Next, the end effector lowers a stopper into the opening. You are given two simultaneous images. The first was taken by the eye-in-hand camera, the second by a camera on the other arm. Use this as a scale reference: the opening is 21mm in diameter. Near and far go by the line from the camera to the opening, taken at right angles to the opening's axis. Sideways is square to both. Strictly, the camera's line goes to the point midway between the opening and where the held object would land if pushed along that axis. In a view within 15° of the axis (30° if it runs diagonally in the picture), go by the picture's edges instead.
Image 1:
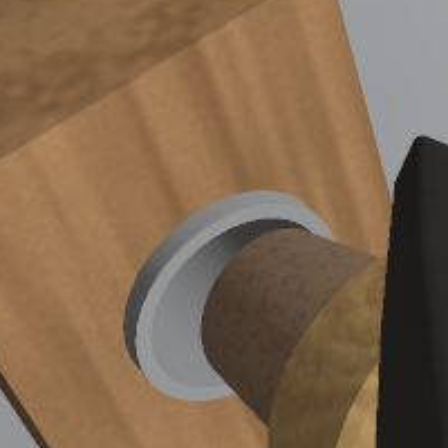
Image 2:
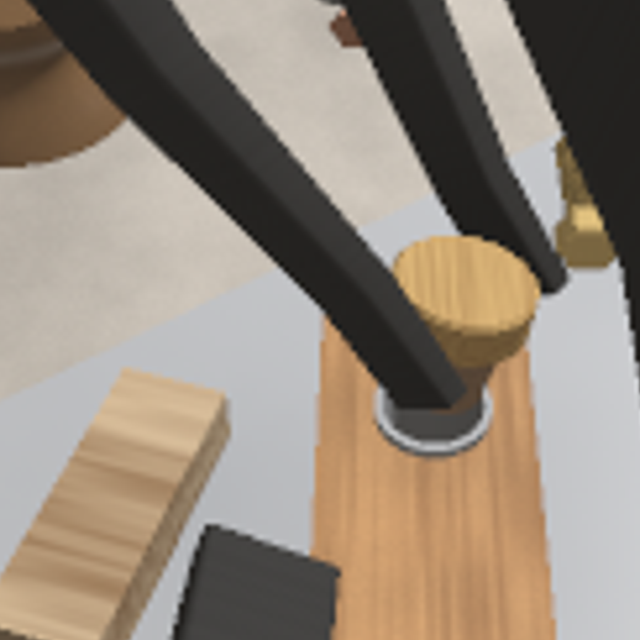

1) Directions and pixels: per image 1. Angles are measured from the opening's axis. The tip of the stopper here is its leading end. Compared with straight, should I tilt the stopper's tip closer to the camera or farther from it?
Closer to the camera.
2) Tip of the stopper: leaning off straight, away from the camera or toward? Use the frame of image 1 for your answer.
Away
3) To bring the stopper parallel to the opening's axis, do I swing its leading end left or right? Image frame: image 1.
Right
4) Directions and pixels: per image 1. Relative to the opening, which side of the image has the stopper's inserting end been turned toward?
Left
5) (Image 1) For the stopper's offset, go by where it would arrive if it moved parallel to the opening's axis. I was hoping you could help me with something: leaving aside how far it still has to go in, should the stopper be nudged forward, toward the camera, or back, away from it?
back
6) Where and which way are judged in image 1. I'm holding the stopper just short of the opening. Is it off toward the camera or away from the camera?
It's off toward the camera.
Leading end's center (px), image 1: (270, 306)
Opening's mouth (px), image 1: (241, 305)
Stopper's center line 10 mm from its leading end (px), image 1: (333, 348)
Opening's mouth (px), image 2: (433, 403)
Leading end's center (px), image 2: (441, 383)
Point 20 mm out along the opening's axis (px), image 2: (436, 337)
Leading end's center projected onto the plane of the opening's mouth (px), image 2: (440, 396)
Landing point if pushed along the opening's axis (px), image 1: (249, 285)
